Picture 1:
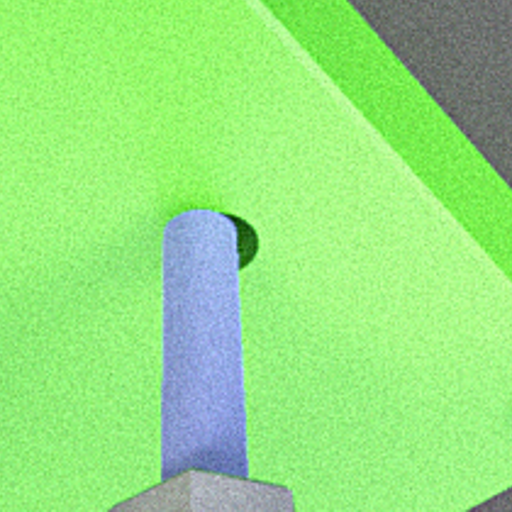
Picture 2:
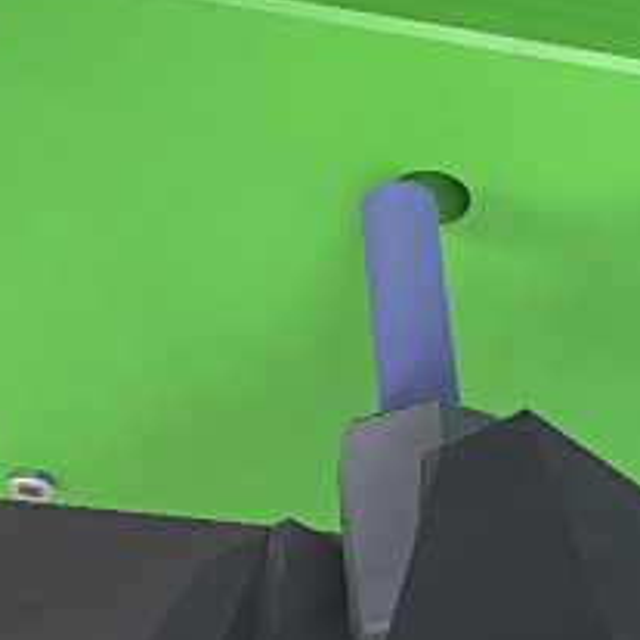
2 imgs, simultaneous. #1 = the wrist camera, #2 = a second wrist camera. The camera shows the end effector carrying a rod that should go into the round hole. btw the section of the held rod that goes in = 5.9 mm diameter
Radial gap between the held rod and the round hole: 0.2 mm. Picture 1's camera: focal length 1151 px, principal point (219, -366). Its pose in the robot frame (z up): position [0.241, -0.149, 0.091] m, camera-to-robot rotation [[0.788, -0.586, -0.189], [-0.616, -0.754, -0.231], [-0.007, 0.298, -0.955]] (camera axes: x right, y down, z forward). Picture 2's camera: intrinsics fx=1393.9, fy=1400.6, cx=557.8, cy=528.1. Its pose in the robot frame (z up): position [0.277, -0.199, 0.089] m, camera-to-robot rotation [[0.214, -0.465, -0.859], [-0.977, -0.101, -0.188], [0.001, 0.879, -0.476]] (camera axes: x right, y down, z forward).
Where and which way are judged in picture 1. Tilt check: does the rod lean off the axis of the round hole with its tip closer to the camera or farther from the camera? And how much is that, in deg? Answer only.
closer, 9°
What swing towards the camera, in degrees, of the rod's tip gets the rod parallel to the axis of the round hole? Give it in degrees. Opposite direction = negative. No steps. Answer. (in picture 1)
-9
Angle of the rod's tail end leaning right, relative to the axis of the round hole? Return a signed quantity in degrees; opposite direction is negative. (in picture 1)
+3
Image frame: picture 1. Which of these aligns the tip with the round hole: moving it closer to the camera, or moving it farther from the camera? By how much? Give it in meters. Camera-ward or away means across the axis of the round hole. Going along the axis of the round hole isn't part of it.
farther, 0.002 m
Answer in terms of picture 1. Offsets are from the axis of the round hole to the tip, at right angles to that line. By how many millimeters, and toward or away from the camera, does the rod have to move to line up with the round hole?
2 mm away from the camera.
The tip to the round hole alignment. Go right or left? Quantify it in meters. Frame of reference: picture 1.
right, 0.002 m
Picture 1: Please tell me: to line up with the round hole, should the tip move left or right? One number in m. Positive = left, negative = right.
-0.002
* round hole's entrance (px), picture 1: (220, 243)
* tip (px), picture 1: (199, 231)
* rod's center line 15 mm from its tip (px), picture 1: (203, 431)
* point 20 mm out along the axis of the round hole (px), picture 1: (219, 492)
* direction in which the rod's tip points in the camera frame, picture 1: [-0.04, -0.45, 0.89]
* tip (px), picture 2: (397, 202)
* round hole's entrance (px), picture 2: (430, 198)
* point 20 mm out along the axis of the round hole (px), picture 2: (417, 418)
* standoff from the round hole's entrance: 0.001 m
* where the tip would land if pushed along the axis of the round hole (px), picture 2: (397, 196)
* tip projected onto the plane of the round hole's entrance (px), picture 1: (199, 226)
